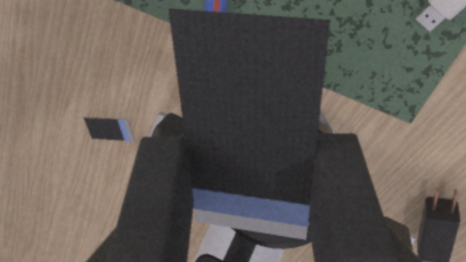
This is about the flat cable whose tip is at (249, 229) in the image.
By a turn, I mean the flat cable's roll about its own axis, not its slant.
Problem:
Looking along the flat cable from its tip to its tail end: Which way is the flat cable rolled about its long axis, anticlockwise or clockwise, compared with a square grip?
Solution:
anticlockwise
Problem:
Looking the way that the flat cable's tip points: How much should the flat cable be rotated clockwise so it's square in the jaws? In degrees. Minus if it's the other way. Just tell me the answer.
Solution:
-13
